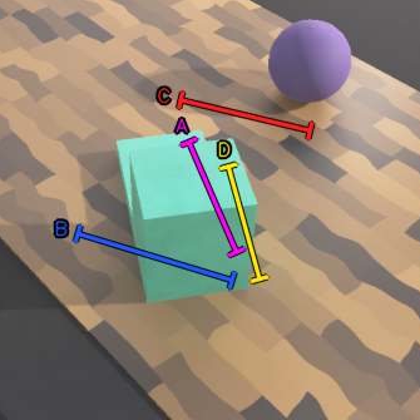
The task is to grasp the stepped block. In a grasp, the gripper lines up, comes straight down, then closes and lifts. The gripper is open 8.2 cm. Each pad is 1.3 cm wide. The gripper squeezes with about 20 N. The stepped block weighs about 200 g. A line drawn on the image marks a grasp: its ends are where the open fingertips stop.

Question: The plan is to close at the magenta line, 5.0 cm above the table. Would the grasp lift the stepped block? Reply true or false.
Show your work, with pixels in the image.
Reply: Open fingertips: [188, 142] and [236, 252]
Way in: clear.
The fingers overlap it by 1.4 cm from their tips.
Width at the pads: 4.9 cm
Once gripped, the pads press on it head-on.
Weight: about 200 g
Center of mass: [184, 211], 1.6 cm horizontally from the middle of where it's gripped
The pads can hold that.
Answer: true
